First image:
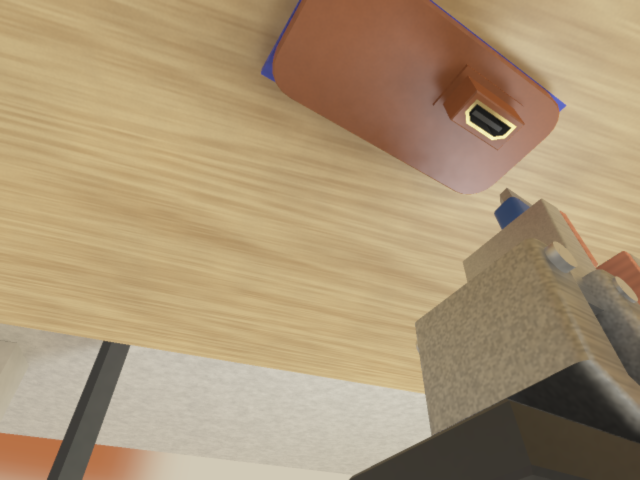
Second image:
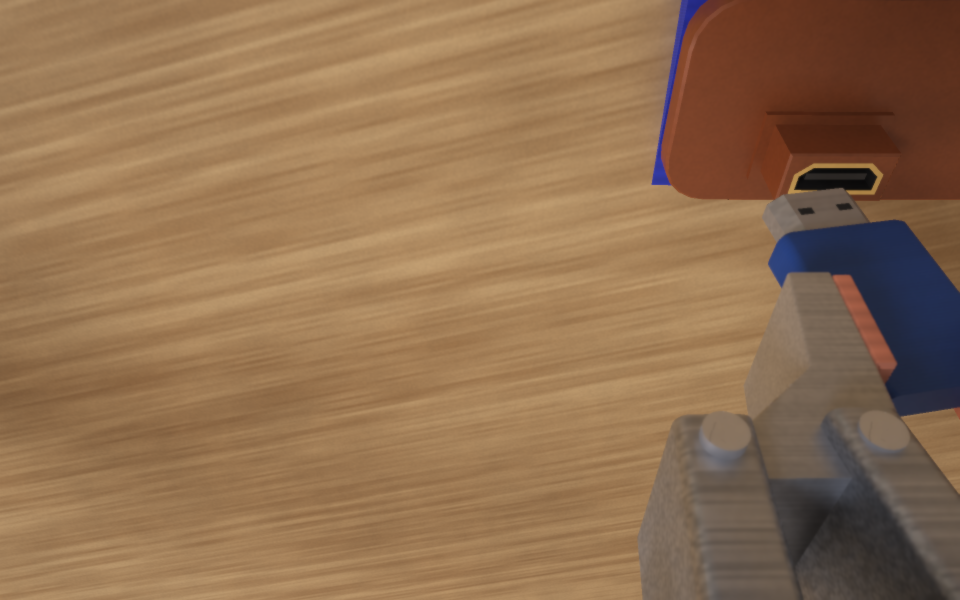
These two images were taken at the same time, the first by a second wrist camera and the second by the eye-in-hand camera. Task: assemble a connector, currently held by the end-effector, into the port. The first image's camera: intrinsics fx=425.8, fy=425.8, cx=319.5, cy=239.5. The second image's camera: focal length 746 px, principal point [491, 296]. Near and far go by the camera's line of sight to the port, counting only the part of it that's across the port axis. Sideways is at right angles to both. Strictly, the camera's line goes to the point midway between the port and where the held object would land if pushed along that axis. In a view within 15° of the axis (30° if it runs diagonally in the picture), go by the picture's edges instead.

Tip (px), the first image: [518, 205]
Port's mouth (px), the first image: [488, 122]
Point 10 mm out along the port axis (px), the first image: [499, 140]
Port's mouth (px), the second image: [837, 179]
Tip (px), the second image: [807, 201]
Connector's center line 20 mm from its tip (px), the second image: [872, 297]
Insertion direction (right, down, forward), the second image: [-0.01, -0.70, 0.72]
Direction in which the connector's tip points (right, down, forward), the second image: [-0.18, -0.75, 0.63]
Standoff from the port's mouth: 19 mm
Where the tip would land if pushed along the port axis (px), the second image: [772, 134]
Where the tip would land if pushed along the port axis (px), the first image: [497, 166]
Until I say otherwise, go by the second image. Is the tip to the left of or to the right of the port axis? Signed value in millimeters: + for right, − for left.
-6
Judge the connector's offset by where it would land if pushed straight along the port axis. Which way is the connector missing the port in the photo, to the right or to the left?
It's missing it to the left.
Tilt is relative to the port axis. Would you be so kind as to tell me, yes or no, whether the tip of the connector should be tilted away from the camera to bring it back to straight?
Yes
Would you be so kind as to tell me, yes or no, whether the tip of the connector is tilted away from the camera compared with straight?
No
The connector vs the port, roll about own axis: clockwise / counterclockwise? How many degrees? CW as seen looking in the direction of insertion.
0 degrees
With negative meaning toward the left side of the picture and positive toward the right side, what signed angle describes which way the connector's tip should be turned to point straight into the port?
+4°
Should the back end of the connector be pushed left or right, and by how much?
Left, 4°
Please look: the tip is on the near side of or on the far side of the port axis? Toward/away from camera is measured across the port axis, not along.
Near side
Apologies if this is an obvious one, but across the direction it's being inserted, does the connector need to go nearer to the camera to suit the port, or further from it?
further
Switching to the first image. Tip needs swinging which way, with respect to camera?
Toward the camera.
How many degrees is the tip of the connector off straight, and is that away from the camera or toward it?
11°, away from the camera
